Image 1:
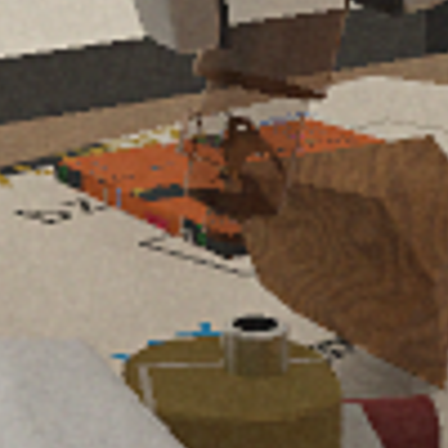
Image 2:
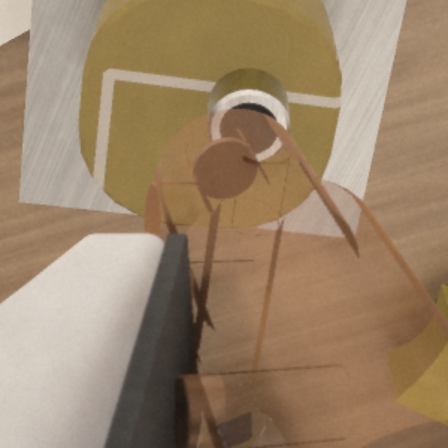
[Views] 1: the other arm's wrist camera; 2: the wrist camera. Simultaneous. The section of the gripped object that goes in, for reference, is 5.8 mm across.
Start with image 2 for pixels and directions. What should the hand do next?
Swing the gripped object's rear end 14 deg left, pivoting on its tip. Shift the gripped object 3.2 mm right and 3.4 mm to the far side. Then guide it straight in.
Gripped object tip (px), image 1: [223, 237]
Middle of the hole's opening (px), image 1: [255, 324]
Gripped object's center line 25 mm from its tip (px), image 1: [266, 52]
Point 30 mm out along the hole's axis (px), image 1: [252, 101]
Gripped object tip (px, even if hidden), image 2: [215, 150]
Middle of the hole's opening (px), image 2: [249, 129]
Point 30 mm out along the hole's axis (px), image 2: [252, 301]
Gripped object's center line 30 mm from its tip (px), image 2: [314, 348]
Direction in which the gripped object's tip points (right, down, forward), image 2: [-0.34, -0.43, 0.84]
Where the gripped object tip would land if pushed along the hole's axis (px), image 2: [218, 98]
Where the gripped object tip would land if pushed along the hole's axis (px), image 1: [225, 317]
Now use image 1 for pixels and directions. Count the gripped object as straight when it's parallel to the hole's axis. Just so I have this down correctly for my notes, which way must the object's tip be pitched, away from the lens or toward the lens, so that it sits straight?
Away
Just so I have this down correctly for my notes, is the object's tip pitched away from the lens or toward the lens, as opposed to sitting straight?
Toward
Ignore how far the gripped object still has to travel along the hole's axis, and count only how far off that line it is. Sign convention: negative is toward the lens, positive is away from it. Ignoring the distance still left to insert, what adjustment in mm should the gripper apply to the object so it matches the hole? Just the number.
-2.5
